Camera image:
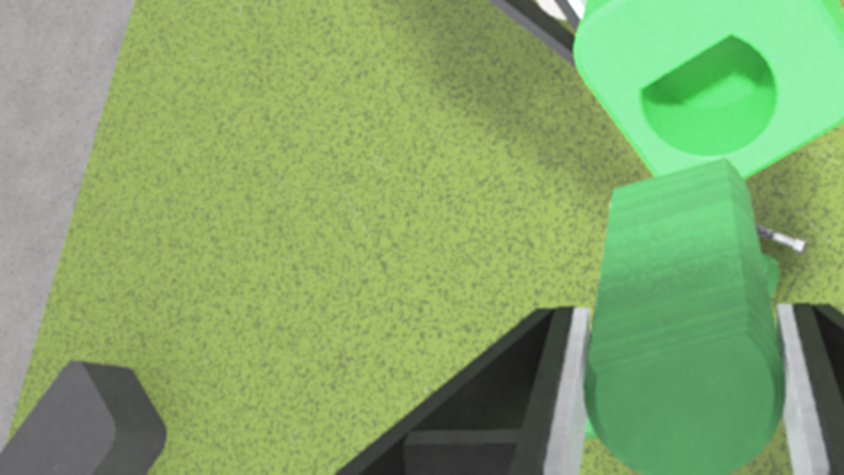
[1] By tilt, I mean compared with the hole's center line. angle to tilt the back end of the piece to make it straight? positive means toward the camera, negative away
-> -9.3°
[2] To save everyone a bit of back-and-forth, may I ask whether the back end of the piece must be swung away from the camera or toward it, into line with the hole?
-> Away
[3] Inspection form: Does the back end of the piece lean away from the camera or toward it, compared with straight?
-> The back end leans 9.3° toward the camera.
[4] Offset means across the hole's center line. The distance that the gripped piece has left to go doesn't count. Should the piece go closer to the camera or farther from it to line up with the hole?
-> Closer
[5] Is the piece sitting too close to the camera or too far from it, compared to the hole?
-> Too far
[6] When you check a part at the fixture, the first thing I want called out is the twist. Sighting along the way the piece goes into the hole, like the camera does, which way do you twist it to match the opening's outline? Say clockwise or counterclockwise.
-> counterclockwise
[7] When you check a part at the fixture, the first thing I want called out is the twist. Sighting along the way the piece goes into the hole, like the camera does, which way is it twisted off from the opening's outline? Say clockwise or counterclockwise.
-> clockwise
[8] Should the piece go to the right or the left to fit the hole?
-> It should go to the right.
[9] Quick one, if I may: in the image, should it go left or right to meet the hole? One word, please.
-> right
